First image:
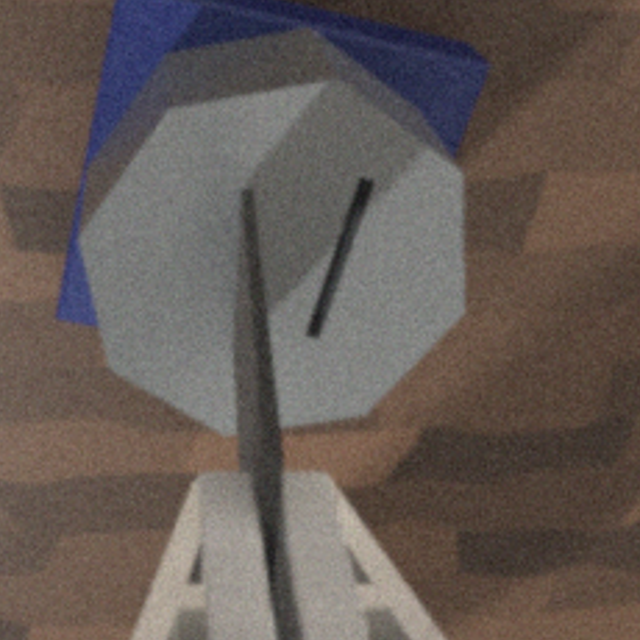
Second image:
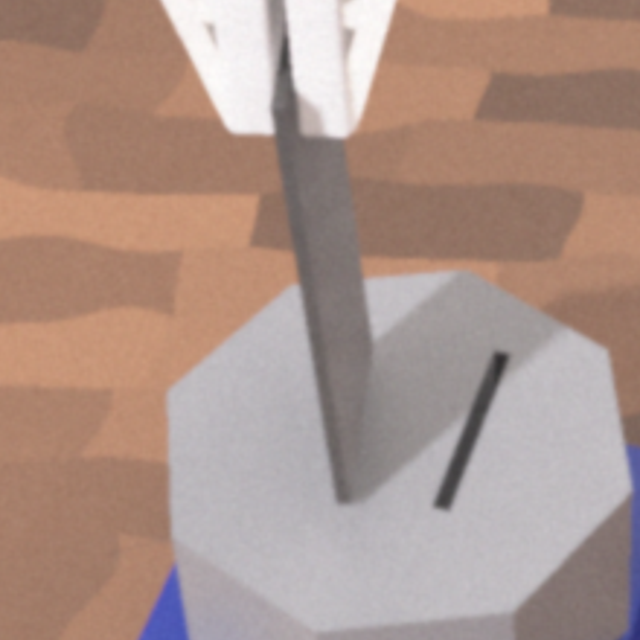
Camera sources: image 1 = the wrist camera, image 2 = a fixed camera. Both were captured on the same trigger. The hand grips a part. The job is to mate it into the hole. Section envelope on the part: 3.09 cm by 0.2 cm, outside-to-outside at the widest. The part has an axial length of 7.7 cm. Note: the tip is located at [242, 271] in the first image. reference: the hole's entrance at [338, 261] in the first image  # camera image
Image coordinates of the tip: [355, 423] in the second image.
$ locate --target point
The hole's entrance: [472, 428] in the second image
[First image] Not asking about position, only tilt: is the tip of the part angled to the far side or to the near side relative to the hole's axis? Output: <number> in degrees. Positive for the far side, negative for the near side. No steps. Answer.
1
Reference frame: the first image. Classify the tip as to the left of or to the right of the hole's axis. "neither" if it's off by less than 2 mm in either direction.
left
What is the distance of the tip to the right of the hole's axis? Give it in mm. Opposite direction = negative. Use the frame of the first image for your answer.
-16.7
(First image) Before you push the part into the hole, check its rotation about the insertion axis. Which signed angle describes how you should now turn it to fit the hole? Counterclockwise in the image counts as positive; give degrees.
-12°
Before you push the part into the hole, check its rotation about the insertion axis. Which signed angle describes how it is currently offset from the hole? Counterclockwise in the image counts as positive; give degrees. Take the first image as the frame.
+12°
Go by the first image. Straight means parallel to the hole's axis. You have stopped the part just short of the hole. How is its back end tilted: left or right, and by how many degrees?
Left, 2°
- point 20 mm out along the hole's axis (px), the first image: [358, 316]
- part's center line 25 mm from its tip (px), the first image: [247, 341]
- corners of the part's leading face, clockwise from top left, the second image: [360, 346], [373, 346], [350, 505], [336, 505]
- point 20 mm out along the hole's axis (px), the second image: [468, 338]
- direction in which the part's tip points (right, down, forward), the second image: [0.03, 0.69, 0.72]
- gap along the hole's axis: 1.4 mm
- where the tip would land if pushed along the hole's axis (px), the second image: [356, 430]
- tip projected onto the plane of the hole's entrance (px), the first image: [241, 268]
